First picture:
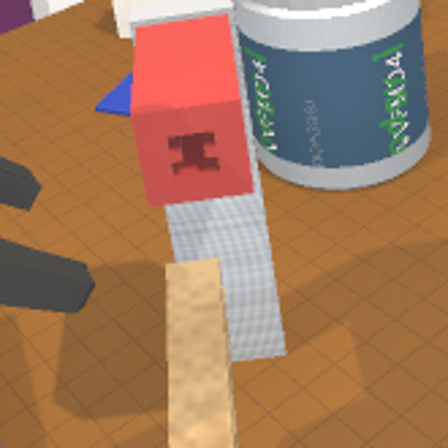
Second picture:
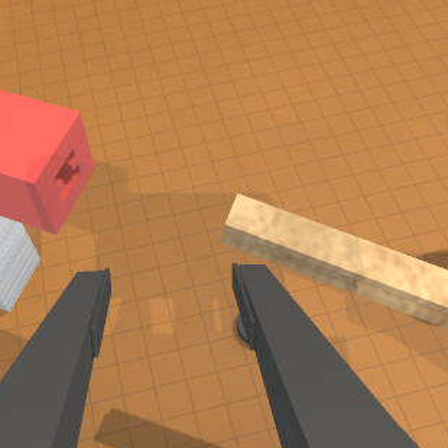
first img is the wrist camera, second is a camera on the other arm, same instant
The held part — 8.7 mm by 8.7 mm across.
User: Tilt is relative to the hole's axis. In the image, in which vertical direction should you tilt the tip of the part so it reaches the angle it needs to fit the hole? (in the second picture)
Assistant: Down
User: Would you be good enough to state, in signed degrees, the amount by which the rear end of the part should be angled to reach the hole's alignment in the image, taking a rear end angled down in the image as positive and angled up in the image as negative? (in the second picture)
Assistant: -3°
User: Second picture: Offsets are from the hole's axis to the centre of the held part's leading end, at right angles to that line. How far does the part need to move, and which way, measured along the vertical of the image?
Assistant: 1.4 mm toward the bottom
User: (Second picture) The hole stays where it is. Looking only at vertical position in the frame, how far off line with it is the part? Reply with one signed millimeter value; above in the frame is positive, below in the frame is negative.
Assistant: +1.4 mm
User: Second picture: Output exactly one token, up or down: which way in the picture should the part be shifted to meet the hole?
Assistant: down
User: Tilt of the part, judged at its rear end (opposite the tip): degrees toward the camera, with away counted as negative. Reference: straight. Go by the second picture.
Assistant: -5°
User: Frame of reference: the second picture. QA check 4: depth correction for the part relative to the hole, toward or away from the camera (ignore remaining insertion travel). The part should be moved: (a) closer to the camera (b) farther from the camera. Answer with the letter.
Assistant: b
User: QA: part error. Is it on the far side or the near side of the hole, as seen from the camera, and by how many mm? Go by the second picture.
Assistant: Near side, 2.7 mm
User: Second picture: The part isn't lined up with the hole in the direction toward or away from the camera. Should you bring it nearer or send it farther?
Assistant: Farther
